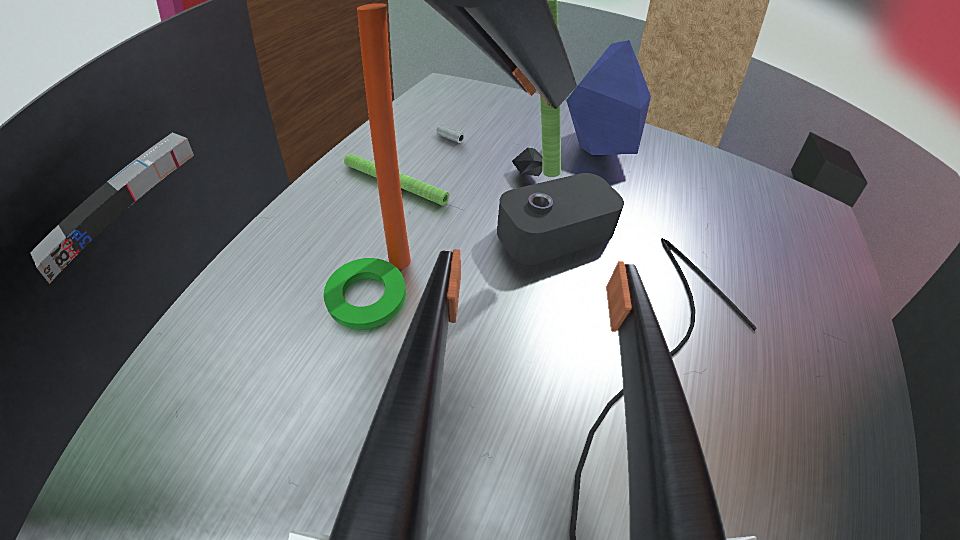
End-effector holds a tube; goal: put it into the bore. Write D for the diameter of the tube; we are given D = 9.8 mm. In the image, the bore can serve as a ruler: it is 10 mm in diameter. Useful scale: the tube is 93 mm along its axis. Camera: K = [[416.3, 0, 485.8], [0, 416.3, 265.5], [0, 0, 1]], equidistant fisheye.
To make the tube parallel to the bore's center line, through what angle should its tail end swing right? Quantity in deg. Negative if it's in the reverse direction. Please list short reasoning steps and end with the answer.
Tip at [551, 172]
30 mm back along its center line: [550, 122]
If it were straight, that would be at [560, 123]
The difference has a component of 9.5 px left
At about 2.01 px/mm, that's 9.5 / 2.01 = 4.7 mm
Its tail end leans asin(4.7 / 30) = 9° that way, so its tip points right
=> +9

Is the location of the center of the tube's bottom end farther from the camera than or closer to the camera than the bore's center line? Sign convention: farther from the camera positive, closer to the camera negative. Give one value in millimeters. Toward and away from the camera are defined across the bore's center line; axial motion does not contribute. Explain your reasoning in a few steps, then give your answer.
Tip at [551, 172], bore at [540, 200]
Gap along the axis ≈ 24.0 mm
Pushed straight in, it lands at [545, 205]
Its miss has a component of 4.5 px closer to the camera
Scale that way ≈ 1.07 px/mm
Offset = 4.5 / 1.07 = 4.2 mm
=> -4.2
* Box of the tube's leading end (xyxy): [542, 167, 560, 177]
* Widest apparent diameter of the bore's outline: 17 px
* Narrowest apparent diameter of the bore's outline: 11 px
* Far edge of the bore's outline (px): [541, 195]
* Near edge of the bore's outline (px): [539, 205]
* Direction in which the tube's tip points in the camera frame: [0.11, 0.68, 0.72]
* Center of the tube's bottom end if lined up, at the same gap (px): [546, 166]
